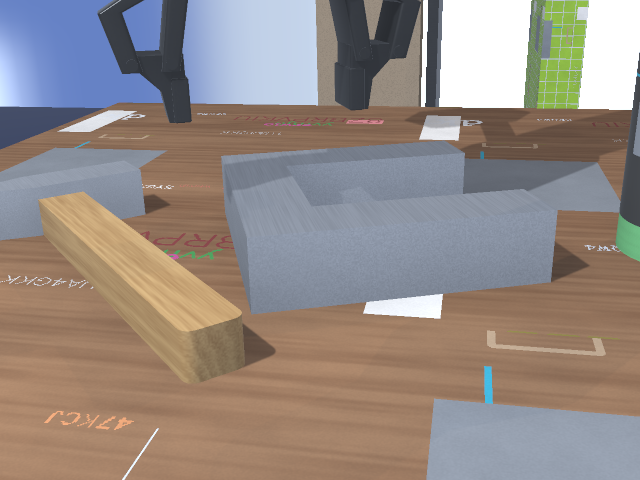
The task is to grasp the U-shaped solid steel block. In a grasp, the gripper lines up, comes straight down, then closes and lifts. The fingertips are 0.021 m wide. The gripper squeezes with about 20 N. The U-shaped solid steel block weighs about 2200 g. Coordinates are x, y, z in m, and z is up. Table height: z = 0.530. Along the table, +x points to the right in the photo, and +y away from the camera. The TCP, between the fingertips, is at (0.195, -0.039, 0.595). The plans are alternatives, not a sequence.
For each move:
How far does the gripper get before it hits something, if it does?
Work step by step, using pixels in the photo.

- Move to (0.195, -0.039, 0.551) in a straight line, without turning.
Path of the gripper's tip: (267, 111) to (272, 209)
Height above the table: 0.065 m to 0.021 m
Nothing is in the way.
Answer: All the way

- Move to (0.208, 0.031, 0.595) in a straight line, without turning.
Path of the gripper's tip: (267, 111) to (301, 85)
Height above the table: 0.065 m to 0.065 m
Nothing is in the way.
Answer: All the way

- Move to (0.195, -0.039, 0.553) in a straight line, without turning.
Path of the gripper's tip: (267, 111) to (271, 206)
Height above the table: 0.065 m to 0.023 m
Nothing is in the way.
Answer: All the way
